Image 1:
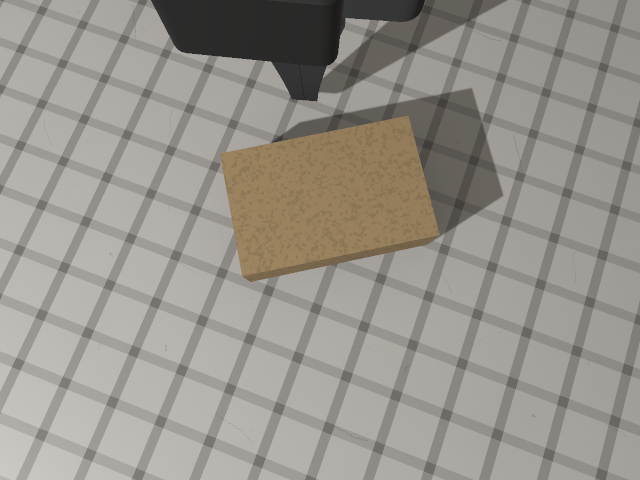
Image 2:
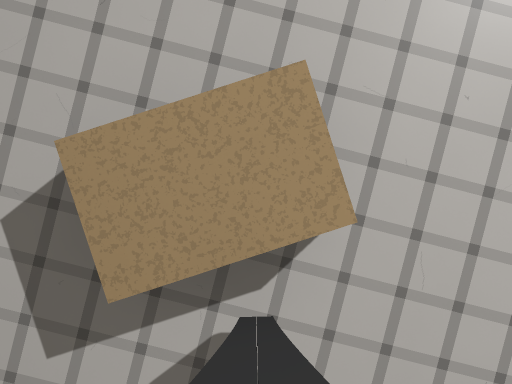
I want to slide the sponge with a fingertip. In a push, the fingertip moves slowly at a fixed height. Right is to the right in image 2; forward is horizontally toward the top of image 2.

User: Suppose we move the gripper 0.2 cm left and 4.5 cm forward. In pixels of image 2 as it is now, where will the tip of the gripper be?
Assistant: (252, 215)

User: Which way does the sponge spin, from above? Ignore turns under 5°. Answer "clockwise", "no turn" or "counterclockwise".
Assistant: counterclockwise
